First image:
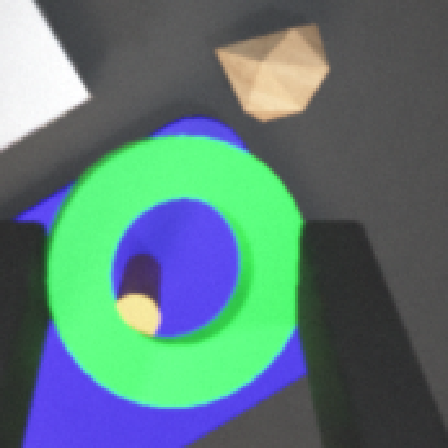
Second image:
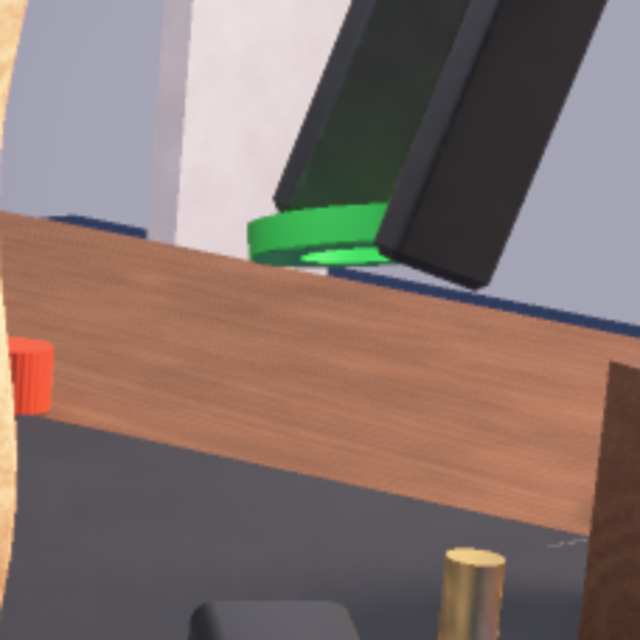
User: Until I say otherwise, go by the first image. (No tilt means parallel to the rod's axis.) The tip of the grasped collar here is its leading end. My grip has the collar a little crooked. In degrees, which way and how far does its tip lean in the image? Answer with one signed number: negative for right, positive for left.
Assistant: 16.1°

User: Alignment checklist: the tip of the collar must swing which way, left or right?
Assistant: right

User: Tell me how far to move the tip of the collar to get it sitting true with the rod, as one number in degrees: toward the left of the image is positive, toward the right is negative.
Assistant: -16.1°

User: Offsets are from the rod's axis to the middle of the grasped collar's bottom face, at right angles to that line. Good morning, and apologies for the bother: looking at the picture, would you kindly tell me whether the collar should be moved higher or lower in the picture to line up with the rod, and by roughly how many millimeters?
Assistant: Lower, by 17.6 mm

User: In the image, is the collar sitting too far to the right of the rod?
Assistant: Yes
